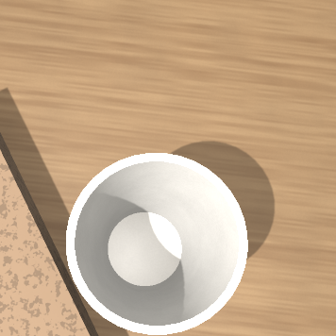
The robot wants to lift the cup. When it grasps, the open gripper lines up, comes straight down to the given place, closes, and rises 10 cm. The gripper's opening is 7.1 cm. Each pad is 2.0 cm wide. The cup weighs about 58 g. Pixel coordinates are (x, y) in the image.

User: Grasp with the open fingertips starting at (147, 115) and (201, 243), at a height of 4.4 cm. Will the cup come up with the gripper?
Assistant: No
